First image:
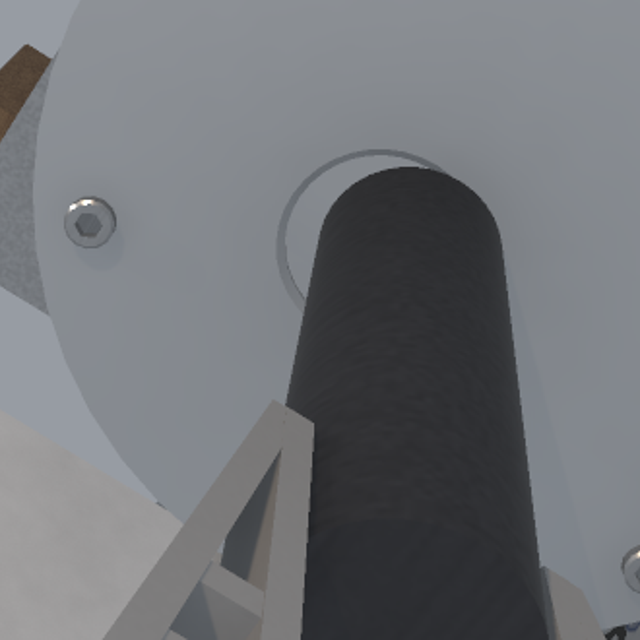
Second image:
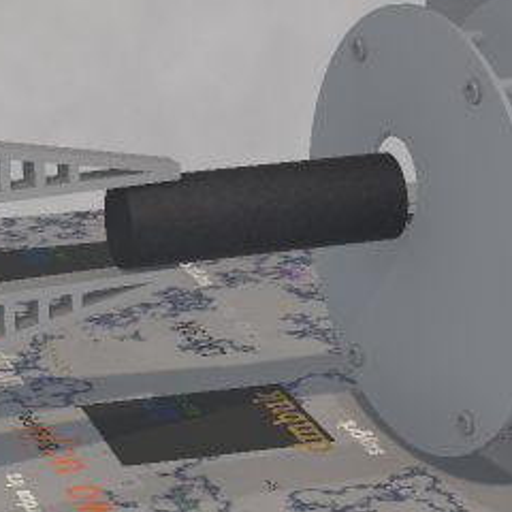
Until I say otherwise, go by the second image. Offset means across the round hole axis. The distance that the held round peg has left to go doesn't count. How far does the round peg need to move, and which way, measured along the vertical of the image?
3.6 mm toward the top
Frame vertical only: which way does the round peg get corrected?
Toward the top
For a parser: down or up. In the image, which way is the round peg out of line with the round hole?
down
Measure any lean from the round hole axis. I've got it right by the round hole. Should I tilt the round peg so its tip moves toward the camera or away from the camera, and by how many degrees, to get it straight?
Tip away from the camera, 4°
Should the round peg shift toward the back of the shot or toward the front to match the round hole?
Toward the back
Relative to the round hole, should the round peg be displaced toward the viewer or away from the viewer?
Away from the viewer
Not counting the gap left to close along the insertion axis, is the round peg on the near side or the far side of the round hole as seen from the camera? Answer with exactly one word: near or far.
near
